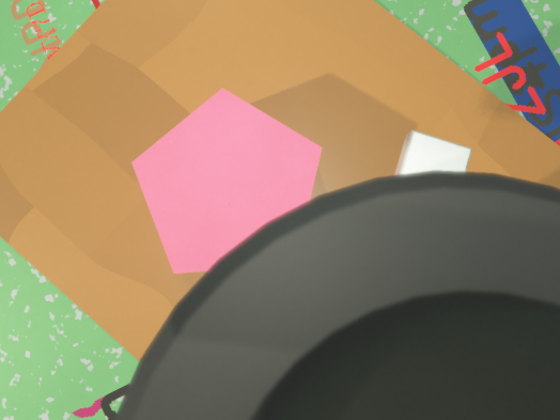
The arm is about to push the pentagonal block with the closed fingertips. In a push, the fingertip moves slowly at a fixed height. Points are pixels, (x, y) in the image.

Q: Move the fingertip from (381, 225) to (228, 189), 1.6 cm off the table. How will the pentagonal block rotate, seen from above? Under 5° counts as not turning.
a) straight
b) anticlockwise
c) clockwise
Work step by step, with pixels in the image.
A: In the image, it goes mostly left.
The center of mass is at (234, 189).
The push's line passes through the center of mass.
Pushing left, through the center of mass, slides it with almost no turn.
Answer: a
